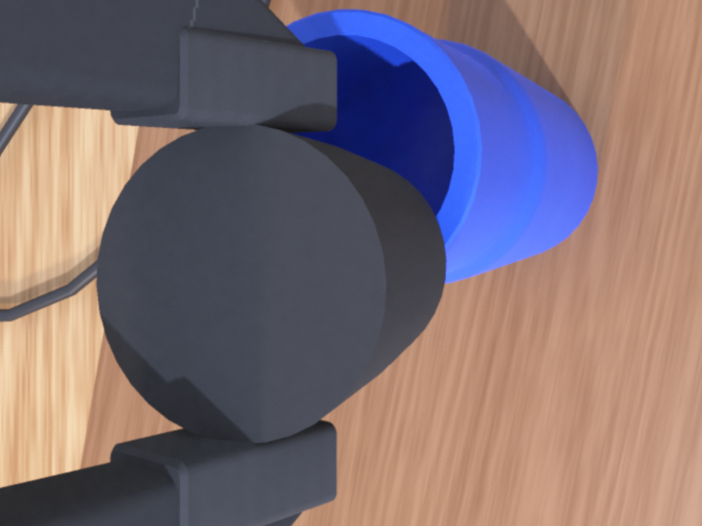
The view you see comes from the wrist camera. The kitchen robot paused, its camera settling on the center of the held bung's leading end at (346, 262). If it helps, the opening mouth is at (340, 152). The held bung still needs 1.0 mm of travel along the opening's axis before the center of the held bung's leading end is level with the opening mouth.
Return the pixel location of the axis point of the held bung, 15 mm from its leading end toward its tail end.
(292, 272)
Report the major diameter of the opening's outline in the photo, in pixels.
235
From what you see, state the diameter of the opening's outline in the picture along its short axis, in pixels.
218
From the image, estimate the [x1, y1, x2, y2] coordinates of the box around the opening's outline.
[234, 35, 454, 270]
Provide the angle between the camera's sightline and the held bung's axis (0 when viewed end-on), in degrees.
22
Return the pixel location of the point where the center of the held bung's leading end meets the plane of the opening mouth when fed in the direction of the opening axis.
(349, 261)
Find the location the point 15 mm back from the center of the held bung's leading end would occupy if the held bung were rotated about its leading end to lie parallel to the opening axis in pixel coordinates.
(292, 272)
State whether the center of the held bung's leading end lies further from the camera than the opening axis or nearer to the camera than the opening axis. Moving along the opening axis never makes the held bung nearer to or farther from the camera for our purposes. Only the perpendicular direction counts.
nearer
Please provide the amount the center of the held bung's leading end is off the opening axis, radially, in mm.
13.1
